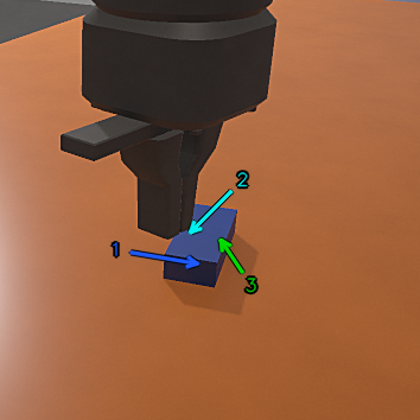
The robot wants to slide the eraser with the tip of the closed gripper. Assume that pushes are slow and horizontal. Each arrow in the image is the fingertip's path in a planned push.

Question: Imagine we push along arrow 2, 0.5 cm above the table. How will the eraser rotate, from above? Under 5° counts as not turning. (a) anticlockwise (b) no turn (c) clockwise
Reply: a
